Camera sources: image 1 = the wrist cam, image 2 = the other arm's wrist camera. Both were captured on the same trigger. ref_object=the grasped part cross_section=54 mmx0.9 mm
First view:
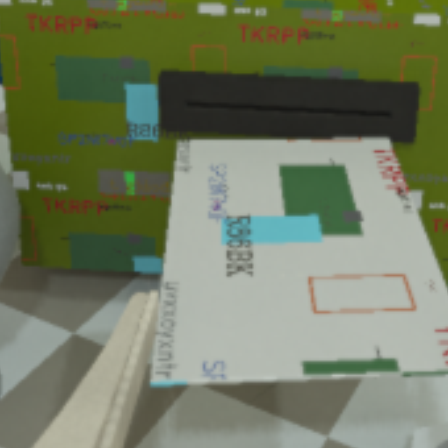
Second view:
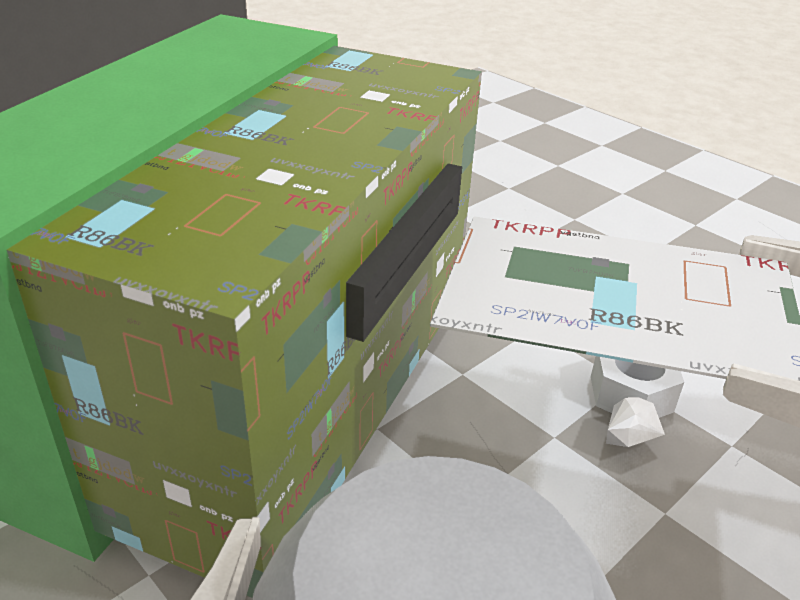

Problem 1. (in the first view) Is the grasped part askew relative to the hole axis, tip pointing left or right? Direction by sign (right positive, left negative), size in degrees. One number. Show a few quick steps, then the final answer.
Tip at [284, 140]
50 mm back along its center line: [300, 252]
If it were straight, that would be at [269, 257]
The difference has a component of 30.0 px right
At about 4.93 px/mm, that's 30.0 / 4.93 = 6.1 mm
Its back end leans asin(6.1 / 50) = 7° that way, so its tip points left
=> -7
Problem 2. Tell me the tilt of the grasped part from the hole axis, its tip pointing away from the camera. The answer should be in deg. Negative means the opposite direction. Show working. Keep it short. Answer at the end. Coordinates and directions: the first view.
Tip at [284, 140]
50 mm back along its center line: [300, 252]
If it were straight, that would be at [269, 257]
The difference has a component of 7.4 px towards the camera
At about 4.13 px/mm, that's 7.4 / 4.13 = 1.8 mm
Its back end leans asin(1.8 / 50) = 2° that way, so its tip points away from the camera
=> 2
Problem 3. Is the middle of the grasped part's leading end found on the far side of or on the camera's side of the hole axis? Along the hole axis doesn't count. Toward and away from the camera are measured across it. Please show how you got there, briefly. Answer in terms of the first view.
The first view: tip at [284, 140], hole at [287, 110]
The second view: tip at [453, 265], hole at [418, 245]
Let g be the gap along the axis, d the offset away from the first view's camera, and s the offset to the right in the first view
s ≈ 0.2 mm
In the first view it looks 7.8 mm out along the axis: 0.44 g + 0.9 d = 7.8
In the second view it looks 10.5 mm out along the axis: 0.96 g + 0.14 d + 0.25 s = 10.5
Solving: g = 10.4 mm, d = 3.6 mm
=> Far side
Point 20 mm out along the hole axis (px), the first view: [283, 146]
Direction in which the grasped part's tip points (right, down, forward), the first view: [-0.10, -0.36, 0.93]
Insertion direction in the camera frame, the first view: [0.03, -0.38, 0.93]
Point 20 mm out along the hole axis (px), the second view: [489, 263]
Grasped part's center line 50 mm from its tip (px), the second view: [647, 296]
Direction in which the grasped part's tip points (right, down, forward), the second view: [-0.96, -0.17, 0.21]
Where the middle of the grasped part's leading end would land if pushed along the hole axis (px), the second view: [417, 256]
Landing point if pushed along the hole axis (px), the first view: [287, 122]
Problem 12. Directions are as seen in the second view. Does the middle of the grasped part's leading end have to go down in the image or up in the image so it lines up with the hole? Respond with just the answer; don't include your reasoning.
Up
